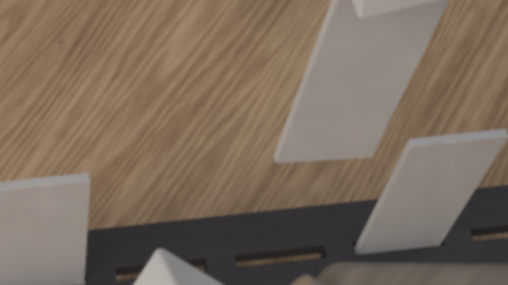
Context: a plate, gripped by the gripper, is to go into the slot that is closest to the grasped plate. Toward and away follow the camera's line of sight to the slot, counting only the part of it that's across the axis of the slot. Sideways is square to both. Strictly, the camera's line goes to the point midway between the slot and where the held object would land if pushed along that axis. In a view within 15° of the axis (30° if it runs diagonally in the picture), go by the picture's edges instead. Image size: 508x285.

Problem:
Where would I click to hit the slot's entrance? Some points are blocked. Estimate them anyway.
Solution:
[280, 256]

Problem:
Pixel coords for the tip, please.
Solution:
[322, 157]

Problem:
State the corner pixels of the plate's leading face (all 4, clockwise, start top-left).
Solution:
[273, 156], [368, 150], [371, 157], [275, 163]

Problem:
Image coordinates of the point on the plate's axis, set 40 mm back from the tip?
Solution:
[372, 41]

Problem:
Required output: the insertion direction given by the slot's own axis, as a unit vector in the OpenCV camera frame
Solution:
[0.02, 0.50, 0.86]

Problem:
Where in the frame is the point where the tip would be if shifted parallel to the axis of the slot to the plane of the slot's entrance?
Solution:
[283, 256]

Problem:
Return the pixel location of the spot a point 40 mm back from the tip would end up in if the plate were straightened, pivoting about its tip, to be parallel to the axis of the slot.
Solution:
[363, 52]

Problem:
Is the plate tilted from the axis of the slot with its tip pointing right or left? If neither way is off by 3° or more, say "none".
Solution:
none

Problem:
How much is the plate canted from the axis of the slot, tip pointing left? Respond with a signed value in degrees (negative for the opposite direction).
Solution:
2

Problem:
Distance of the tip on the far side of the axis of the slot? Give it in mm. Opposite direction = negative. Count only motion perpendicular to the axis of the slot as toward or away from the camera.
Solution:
1

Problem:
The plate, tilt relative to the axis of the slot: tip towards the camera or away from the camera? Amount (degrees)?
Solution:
towards, 6°

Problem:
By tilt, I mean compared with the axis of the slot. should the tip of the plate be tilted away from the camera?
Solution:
yes

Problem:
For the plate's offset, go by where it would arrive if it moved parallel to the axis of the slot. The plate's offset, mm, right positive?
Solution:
1 mm
